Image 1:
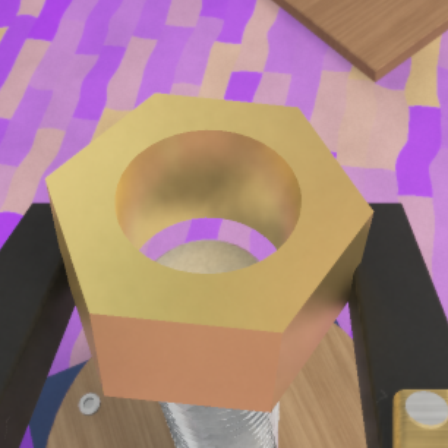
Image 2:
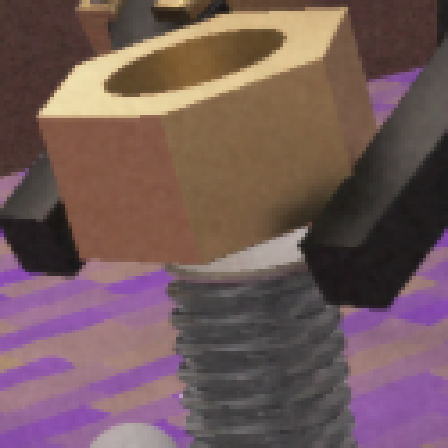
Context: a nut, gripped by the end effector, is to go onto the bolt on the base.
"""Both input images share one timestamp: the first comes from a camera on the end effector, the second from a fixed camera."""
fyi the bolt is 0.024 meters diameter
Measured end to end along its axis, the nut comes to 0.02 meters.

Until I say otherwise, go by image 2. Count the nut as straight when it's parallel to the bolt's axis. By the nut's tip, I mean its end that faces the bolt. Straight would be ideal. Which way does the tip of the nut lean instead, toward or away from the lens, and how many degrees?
Away from the lens, 3°
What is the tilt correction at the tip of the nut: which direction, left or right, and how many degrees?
Left, 8°
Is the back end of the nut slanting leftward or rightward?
It slants leftward.
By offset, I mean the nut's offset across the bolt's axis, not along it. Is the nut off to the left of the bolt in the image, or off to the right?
It's off to the left.
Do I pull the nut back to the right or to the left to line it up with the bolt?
right
